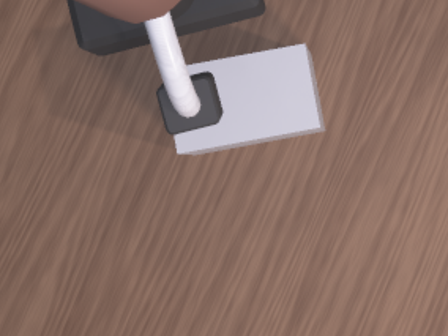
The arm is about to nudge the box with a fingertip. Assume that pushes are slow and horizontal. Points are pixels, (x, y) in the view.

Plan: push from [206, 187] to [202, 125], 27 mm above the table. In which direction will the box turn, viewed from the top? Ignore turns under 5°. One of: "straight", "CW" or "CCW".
CW

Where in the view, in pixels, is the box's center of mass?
[247, 101]
